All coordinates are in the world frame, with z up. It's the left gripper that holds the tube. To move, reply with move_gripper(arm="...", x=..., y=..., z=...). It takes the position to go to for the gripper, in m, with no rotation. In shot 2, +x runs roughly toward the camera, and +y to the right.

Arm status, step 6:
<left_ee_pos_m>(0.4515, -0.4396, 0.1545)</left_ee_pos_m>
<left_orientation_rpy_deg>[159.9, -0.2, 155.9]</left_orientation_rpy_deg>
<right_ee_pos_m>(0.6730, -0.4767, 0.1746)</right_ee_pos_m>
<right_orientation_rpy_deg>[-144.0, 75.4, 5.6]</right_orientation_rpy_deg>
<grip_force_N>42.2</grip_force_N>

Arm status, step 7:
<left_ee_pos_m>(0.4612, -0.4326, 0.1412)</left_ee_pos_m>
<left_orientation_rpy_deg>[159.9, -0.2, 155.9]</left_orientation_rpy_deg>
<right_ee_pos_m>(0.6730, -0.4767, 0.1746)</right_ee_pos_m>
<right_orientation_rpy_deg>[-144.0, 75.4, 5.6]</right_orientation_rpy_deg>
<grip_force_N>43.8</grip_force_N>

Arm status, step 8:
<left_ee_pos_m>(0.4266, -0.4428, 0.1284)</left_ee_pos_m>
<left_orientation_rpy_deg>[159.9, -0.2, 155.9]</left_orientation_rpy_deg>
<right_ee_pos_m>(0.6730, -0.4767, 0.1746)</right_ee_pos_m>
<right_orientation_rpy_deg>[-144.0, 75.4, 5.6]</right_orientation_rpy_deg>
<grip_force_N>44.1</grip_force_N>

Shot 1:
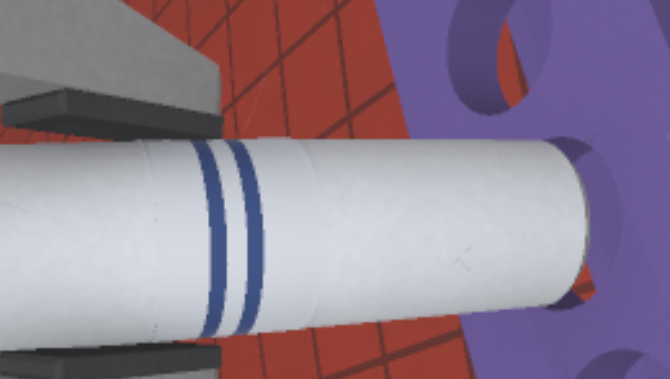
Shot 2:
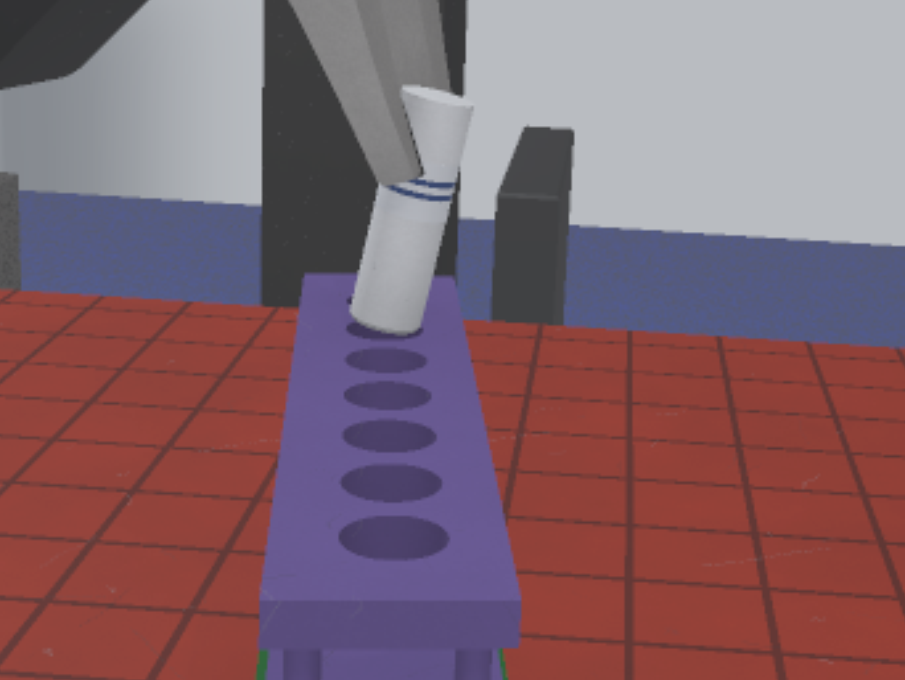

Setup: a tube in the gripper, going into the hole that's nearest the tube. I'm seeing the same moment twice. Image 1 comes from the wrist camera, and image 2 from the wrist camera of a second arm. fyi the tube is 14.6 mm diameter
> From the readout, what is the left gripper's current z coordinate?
0.1284
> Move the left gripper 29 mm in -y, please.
move_gripper(arm="left", x=0.4266, y=-0.4718, z=0.1284)
